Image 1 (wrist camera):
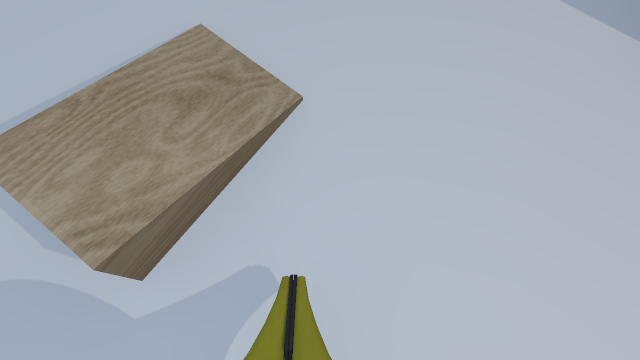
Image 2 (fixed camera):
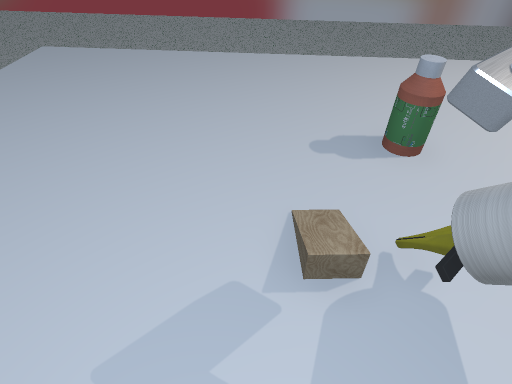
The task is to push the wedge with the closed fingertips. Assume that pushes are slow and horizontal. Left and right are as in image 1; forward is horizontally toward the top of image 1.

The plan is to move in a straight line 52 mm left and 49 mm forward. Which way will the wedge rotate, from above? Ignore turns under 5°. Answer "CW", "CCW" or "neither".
CCW

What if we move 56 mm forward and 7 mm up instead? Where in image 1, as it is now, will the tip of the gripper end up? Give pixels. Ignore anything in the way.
[296, 104]
